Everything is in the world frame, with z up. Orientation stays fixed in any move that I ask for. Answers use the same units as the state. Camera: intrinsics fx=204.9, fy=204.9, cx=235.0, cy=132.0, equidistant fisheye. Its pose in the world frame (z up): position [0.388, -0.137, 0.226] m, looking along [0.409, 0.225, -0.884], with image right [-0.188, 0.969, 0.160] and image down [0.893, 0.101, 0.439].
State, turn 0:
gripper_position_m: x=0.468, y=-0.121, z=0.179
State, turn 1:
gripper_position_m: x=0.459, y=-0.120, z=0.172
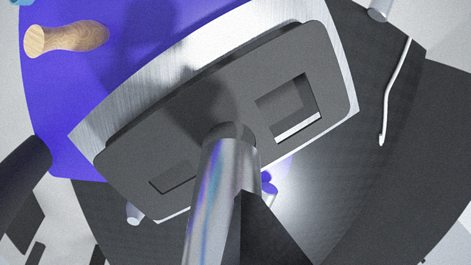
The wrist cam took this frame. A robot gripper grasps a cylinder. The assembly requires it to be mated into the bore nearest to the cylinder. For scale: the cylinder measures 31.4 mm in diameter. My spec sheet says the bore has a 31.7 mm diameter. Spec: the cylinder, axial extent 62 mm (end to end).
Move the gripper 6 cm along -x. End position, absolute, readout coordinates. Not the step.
x=0.399, y=-0.120, z=0.172
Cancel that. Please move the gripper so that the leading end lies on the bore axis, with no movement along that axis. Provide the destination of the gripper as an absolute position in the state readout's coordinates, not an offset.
x=0.459, y=-0.119, z=0.172
